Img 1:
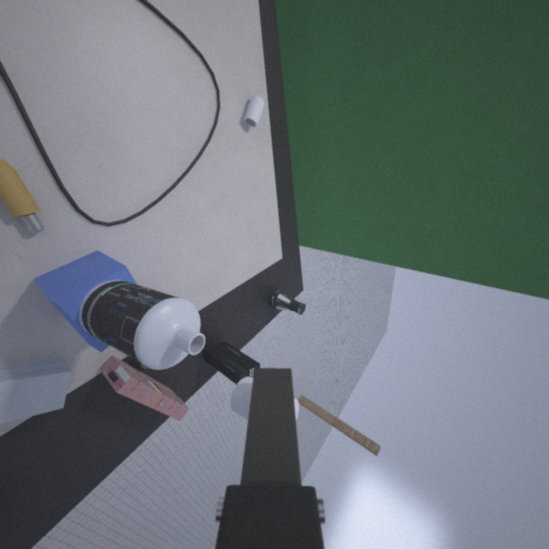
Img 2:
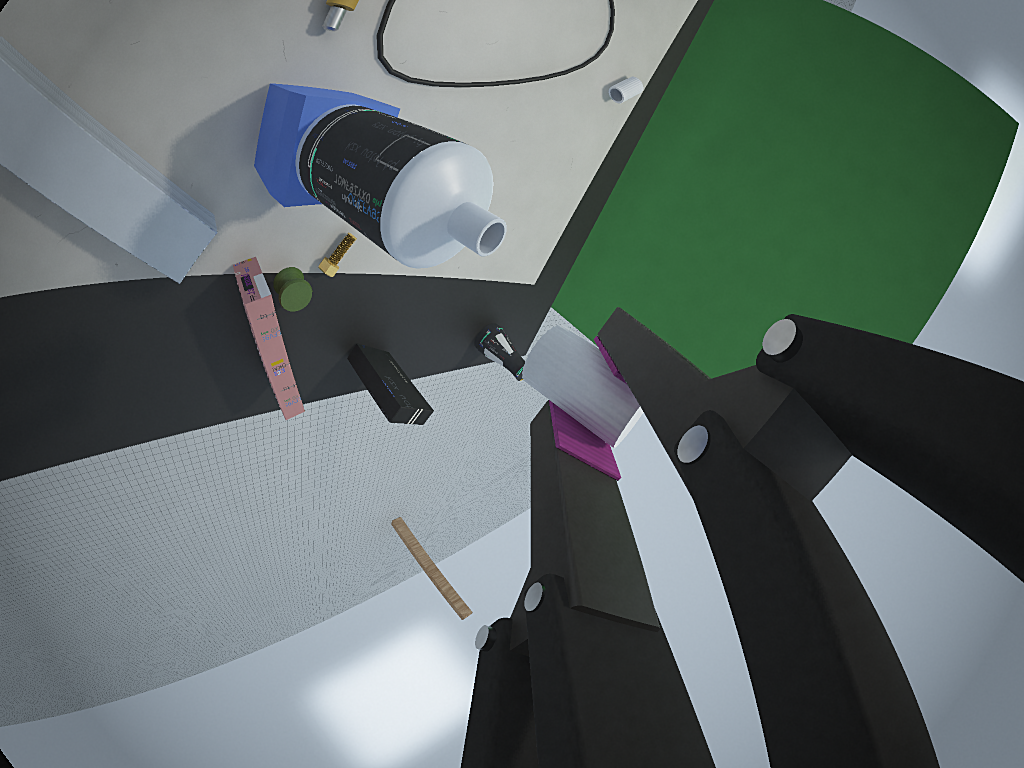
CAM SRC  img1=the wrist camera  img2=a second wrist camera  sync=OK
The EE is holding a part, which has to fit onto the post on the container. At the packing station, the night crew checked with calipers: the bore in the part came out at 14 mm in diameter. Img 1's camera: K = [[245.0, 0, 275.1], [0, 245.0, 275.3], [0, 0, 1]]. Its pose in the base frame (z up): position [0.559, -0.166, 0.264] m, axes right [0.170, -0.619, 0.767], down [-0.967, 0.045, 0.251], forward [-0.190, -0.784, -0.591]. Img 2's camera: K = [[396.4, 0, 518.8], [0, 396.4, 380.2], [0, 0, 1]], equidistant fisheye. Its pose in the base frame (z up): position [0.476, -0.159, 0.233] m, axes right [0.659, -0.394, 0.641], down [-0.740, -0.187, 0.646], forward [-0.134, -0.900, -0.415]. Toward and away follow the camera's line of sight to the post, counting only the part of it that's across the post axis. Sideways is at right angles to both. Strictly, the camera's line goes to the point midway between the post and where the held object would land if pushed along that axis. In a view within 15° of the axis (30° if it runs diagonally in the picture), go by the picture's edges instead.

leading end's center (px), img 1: x=242, y=394
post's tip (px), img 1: x=197, y=344
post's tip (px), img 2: x=492, y=238
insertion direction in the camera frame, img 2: [-0.74, -0.60, 0.29]
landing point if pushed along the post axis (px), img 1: x=198, y=371
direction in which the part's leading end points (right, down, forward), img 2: [-0.74, -0.56, 0.37]
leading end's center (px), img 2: x=544, y=353
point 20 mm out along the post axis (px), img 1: x=223, y=355
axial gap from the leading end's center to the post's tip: 33.2 mm
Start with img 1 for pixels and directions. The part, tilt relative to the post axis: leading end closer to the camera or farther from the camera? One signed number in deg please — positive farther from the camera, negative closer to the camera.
5
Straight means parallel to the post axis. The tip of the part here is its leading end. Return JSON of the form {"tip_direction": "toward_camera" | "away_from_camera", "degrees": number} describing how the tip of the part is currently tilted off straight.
{"tip_direction": "away_from_camera", "degrees": 5}
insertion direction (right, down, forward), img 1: [-0.86, -0.16, 0.49]
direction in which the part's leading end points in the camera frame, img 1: [-0.82, -0.12, 0.56]
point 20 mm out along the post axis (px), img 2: x=545, y=272
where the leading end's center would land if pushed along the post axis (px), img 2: x=458, y=288
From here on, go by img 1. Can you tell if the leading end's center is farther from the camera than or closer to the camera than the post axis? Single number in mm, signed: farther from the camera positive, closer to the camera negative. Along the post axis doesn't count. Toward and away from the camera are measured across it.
12.2
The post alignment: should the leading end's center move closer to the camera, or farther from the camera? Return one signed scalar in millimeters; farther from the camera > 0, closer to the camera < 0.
-12.2
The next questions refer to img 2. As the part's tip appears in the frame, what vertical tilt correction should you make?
Tip tilted up
